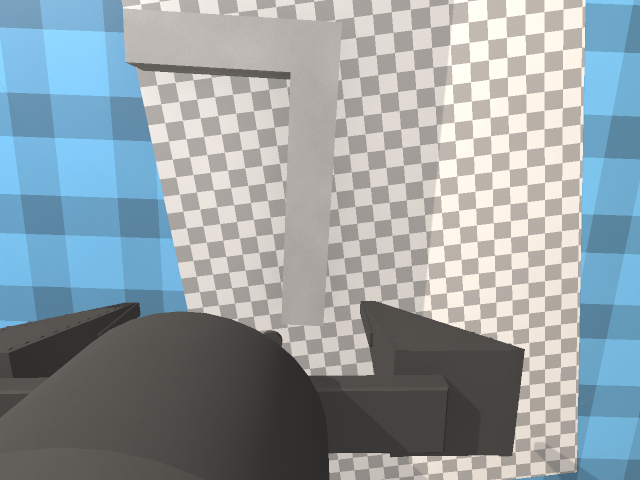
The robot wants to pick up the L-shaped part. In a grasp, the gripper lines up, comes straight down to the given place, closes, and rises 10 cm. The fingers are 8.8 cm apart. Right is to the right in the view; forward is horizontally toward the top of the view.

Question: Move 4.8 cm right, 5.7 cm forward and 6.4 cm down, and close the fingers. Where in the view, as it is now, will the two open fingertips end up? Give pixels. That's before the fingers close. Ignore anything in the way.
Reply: (273, 161) and (439, 160)

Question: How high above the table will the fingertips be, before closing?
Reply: 1.5 cm

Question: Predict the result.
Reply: It's held firmly, and lifts cleanly.
